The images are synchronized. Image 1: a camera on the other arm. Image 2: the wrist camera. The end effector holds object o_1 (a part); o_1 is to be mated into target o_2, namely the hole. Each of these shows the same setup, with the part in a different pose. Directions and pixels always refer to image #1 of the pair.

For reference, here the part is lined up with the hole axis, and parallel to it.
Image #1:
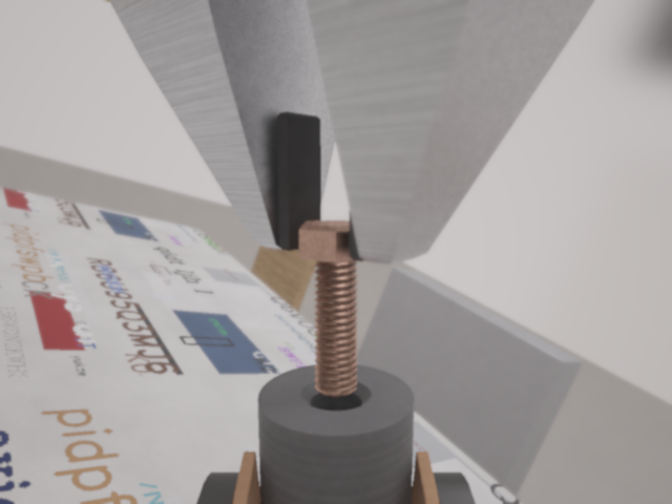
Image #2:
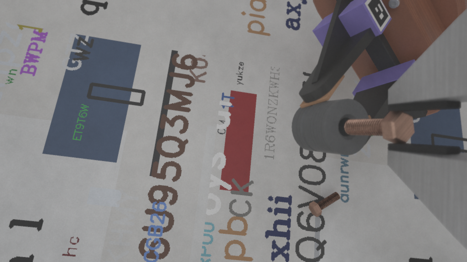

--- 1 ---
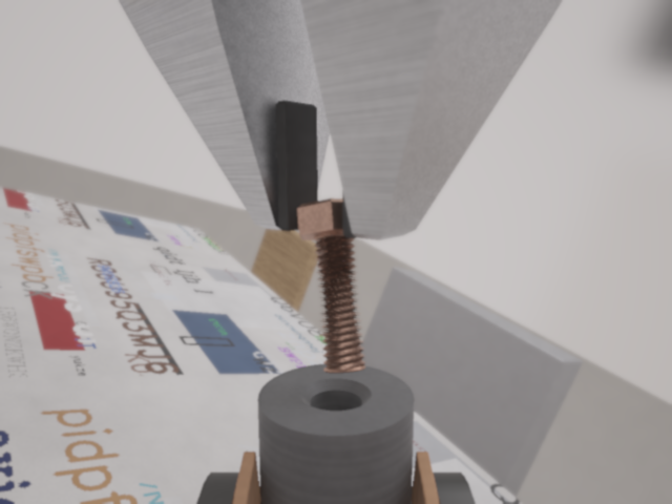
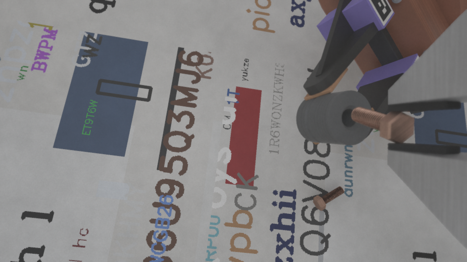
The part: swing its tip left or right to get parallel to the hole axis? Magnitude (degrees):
5 degrees left
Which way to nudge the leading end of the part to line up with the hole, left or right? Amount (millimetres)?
1 mm left
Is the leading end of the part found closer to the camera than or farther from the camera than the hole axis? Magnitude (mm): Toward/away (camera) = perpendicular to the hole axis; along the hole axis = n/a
1 mm closer
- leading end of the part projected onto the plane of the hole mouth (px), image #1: (344, 395)

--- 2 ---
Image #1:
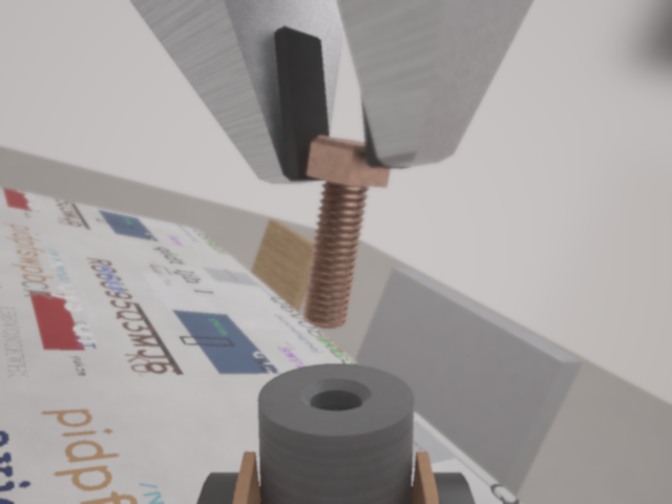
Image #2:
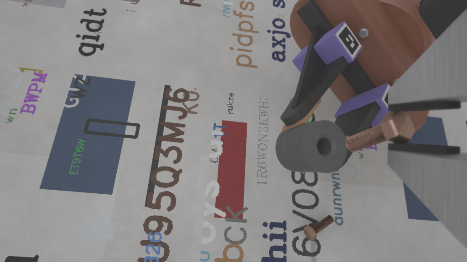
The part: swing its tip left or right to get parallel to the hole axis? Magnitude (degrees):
9 degrees right
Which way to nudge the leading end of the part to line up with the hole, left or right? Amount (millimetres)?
2 mm right
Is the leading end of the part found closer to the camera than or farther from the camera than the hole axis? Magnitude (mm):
2 mm closer
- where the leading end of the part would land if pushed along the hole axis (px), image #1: (324, 399)

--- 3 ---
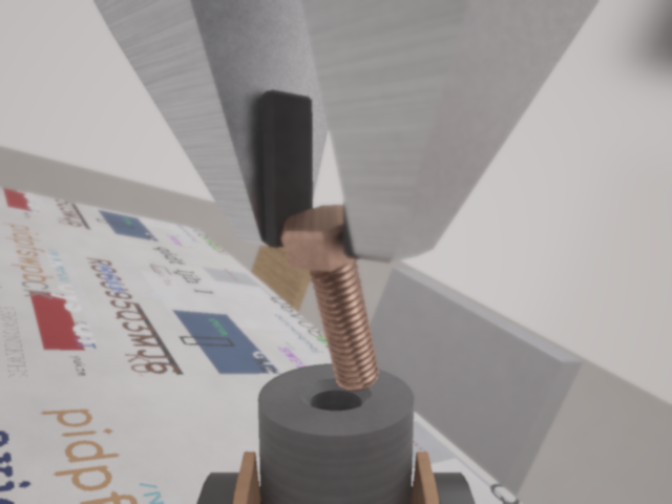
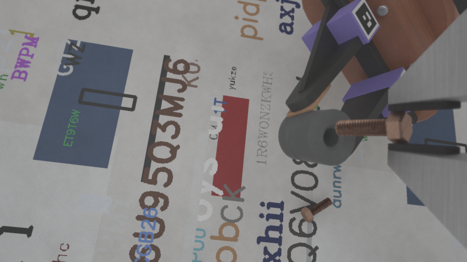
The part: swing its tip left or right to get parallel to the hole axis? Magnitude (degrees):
11 degrees left
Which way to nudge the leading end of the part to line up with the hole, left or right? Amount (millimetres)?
3 mm left
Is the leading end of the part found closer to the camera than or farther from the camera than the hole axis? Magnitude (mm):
2 mm closer
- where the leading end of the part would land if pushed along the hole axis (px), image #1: (357, 400)
